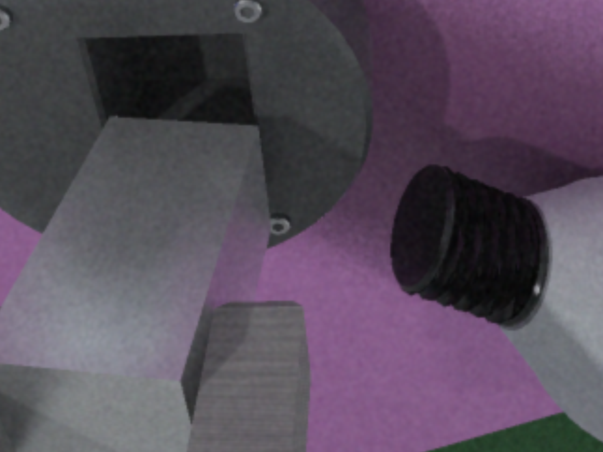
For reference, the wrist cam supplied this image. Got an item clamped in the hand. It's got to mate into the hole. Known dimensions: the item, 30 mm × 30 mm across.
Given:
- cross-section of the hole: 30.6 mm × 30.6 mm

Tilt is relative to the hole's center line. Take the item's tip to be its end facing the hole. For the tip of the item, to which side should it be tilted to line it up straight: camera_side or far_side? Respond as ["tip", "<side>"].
["tip", "far_side"]
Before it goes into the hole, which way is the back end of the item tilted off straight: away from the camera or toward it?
The back end is tilted 2.1° away from the camera.
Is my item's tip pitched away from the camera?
No.
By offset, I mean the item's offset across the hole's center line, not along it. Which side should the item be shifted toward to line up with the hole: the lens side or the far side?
the lens side
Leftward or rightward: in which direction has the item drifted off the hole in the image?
Rightward
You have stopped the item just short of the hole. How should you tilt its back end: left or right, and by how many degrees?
Right, 5.2°
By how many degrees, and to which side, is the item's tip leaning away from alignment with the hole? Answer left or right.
5.2 degrees, right
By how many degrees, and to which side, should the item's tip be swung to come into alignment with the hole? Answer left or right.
5.2 degrees, left
